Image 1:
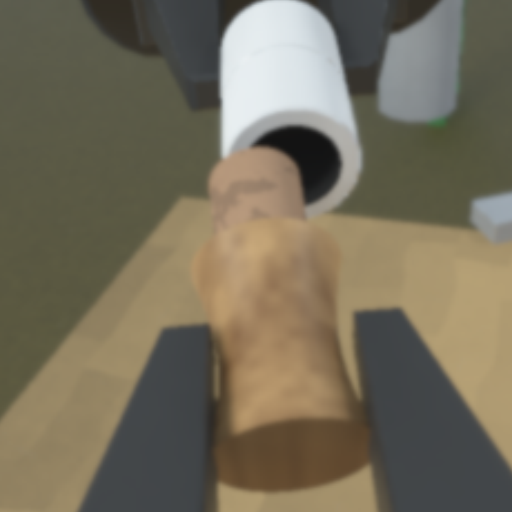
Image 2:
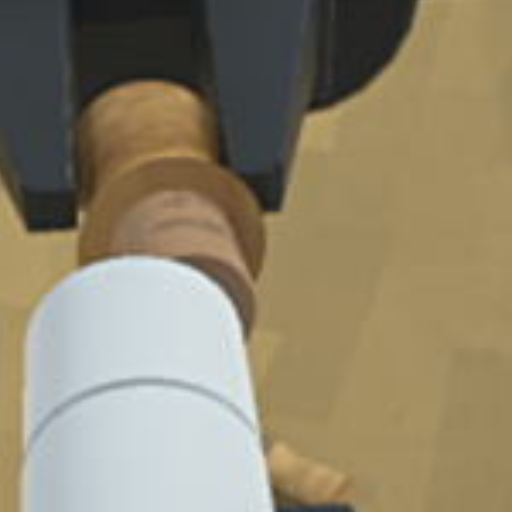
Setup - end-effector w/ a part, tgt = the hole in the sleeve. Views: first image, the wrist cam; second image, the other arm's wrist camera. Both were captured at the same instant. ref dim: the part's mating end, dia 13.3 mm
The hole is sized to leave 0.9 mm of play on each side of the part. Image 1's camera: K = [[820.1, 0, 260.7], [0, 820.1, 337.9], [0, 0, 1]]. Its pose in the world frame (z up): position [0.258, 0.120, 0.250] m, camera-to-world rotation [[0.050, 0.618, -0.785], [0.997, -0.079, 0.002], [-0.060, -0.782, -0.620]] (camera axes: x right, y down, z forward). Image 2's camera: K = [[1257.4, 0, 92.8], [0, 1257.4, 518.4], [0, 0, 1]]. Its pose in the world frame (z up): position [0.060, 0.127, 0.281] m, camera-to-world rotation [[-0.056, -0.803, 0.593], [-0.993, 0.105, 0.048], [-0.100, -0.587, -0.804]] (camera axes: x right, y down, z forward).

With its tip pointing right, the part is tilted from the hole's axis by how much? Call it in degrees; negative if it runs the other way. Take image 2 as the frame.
4
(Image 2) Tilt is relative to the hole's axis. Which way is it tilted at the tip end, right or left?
right
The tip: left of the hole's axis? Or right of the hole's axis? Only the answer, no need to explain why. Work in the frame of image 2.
Right
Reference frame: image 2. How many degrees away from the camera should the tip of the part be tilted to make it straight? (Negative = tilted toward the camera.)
11°
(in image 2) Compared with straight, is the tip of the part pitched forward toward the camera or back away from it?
The tip is pitched forward toward the camera.
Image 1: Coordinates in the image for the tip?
(253, 179)
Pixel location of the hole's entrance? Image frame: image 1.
(292, 168)
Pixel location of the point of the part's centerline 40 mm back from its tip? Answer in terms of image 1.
(288, 421)
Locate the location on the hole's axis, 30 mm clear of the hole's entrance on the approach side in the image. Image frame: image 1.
(308, 309)
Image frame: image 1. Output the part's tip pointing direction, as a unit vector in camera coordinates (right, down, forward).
[-0.11, -0.84, 0.54]
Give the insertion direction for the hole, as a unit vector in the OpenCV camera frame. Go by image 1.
[-0.04, -0.73, 0.69]
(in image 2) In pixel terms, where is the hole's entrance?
(133, 346)
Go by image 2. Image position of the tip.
(191, 315)
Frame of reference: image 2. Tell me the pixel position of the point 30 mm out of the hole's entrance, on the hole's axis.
(120, 183)
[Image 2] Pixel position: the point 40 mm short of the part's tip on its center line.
(150, 177)
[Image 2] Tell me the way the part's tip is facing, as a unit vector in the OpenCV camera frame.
[0.06, 0.56, -0.83]
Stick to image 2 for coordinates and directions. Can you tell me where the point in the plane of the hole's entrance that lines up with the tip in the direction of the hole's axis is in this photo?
(193, 334)
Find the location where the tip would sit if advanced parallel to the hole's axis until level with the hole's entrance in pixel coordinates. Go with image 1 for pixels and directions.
(252, 167)
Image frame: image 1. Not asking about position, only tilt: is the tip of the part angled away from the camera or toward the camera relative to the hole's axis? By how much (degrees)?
Toward, 11 degrees
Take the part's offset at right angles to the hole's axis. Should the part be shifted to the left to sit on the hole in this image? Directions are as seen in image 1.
No
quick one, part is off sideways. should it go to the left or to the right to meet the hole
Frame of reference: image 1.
to the right
